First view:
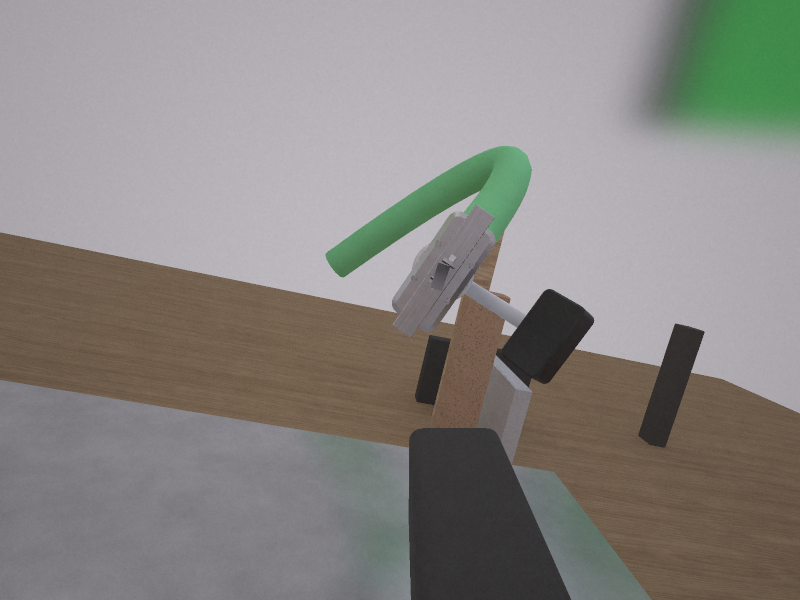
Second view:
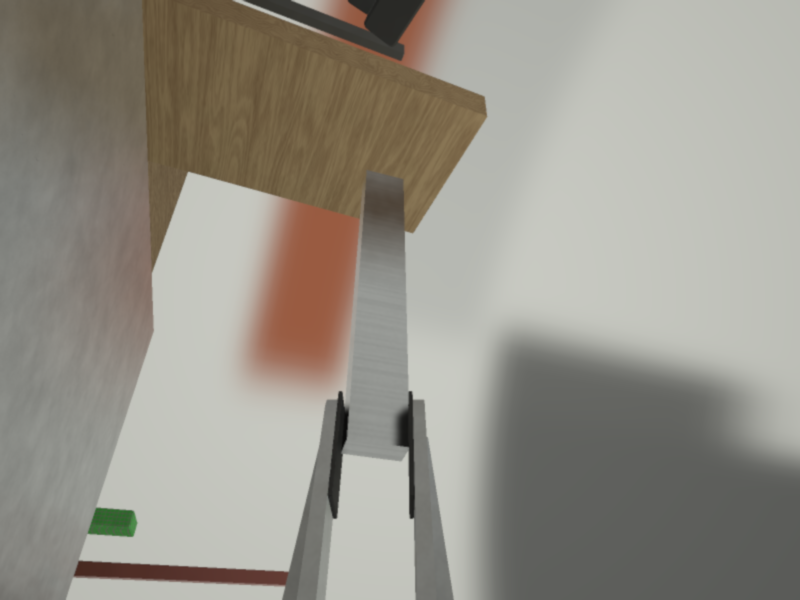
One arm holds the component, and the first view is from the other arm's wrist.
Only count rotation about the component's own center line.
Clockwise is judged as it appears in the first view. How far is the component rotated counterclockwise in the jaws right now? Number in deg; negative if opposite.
16
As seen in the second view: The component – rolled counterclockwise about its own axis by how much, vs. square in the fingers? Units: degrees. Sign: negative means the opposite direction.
-16
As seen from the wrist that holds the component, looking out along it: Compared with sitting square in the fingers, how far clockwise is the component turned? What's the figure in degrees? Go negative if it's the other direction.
16
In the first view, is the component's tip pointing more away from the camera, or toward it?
toward
